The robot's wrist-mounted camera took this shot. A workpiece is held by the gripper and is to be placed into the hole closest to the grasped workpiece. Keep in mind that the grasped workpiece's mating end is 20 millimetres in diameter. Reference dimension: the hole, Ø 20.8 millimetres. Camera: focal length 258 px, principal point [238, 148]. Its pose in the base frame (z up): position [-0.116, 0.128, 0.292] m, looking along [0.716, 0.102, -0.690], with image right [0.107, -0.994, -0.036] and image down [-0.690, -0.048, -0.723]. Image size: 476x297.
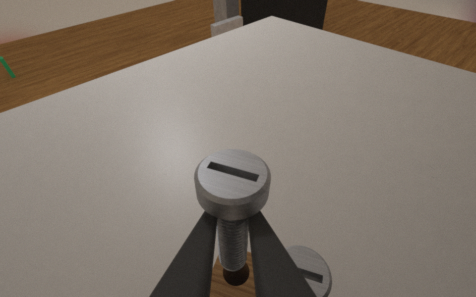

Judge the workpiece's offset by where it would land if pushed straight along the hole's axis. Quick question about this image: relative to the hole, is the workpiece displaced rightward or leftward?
It's displaced leftward.
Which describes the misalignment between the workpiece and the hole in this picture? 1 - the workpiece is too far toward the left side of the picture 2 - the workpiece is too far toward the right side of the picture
1
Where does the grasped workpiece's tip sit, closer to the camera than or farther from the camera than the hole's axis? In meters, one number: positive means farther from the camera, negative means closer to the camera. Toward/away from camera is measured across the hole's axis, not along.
0.001
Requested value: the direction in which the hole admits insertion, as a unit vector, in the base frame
[0.00, 0.00, -1.00]
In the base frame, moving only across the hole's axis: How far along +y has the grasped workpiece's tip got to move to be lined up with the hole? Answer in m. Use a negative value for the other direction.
-0.001
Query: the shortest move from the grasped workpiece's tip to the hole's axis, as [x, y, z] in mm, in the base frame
[-0.3, -1.5, 0.0]
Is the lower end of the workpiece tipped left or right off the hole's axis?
left
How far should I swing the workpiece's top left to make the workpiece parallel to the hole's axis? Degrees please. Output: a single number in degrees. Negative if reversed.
3
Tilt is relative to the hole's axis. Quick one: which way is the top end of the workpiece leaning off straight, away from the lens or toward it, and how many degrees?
Away from the lens, 3°
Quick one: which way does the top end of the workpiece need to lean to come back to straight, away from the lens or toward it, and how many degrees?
Toward the lens, 3°
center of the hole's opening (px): [236, 271]
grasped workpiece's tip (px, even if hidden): [232, 258]
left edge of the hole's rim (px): [222, 273]
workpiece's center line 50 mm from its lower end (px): [232, 216]
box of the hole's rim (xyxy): [222, 258, 249, 286]
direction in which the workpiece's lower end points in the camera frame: [-0.01, 0.76, 0.65]
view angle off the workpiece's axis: 27 degrees
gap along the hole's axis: 0.023 m
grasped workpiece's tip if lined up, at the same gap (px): [234, 258]
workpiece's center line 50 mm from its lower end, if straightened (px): [228, 221]
